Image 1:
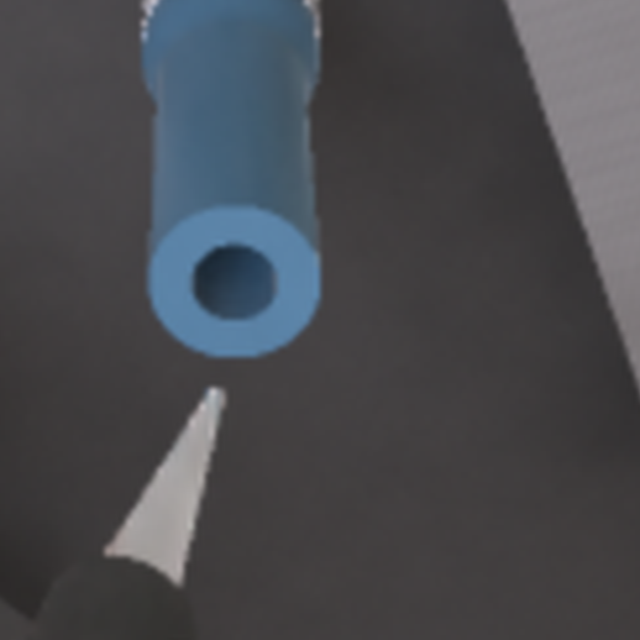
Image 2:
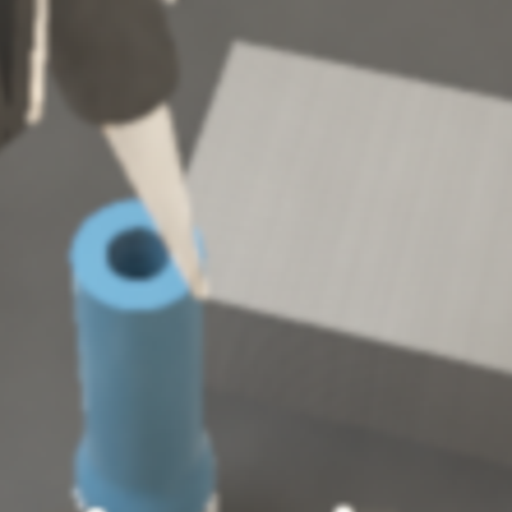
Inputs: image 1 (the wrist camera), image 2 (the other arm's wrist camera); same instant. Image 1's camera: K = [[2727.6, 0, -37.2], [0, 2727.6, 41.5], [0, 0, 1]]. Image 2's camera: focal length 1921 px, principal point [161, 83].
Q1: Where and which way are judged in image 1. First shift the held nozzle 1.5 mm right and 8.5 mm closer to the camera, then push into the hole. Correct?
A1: No. Swing the held nozzle's rear end 10 deg right and 6 deg farther from the camera, pivoting on its tip. Then make that move, and slide it straight in.
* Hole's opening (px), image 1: [234, 282]
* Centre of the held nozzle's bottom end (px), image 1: [215, 396]
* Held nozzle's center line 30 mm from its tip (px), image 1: [138, 578]
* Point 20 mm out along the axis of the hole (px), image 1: [236, 418]
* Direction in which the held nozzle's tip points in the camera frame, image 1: [0.25, -0.28, 0.92]
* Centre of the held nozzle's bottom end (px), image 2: [200, 292]
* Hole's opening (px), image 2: [138, 254]
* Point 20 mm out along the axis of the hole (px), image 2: [134, 127]
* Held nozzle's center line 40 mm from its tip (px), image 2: [109, 48]
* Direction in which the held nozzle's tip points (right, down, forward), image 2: [0.19, 0.57, 0.80]
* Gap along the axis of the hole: 2.4 mm
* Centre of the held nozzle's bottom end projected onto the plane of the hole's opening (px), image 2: [200, 306]
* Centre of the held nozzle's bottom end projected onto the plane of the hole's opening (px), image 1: [215, 380]

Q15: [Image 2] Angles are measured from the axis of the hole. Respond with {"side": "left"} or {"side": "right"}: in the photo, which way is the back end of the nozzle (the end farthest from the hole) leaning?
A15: {"side": "left"}

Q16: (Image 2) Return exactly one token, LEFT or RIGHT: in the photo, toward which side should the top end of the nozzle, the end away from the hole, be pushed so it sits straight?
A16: RIGHT
